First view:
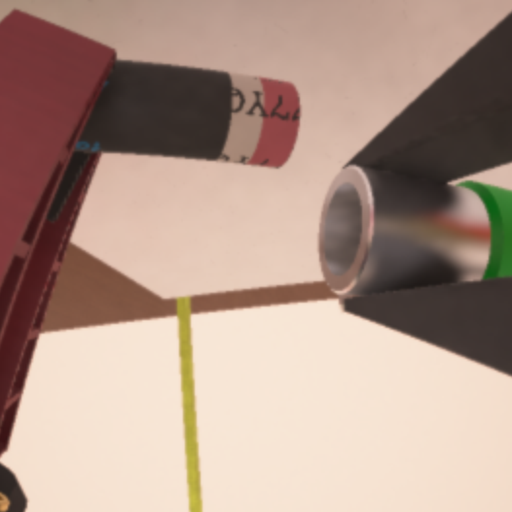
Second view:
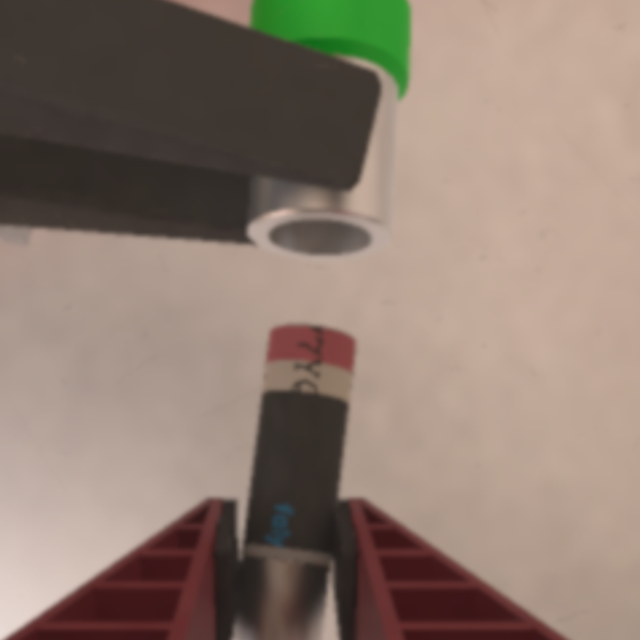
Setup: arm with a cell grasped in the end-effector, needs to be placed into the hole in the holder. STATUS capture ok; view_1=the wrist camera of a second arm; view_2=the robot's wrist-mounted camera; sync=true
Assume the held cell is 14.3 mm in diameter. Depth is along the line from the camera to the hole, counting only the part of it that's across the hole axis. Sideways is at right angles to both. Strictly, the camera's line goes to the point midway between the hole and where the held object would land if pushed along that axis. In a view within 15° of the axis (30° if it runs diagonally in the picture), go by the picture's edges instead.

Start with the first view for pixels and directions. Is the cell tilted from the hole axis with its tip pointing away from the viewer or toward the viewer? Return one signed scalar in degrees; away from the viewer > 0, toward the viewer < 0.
4
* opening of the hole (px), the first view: (341, 229)
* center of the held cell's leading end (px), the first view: (283, 125)
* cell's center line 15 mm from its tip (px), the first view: (191, 113)
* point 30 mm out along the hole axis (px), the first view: (152, 211)
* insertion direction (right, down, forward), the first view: [0.97, 0.03, 0.24]
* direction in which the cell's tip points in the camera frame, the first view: [0.95, 0.00, 0.31]
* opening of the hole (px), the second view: (320, 238)
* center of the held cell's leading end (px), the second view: (313, 335)
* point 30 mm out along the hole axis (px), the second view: (310, 443)
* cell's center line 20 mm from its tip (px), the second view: (298, 457)
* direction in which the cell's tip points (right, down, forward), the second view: [0.12, -0.99, 0.11]
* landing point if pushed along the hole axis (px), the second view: (316, 272)
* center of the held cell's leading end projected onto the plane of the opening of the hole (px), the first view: (345, 135)
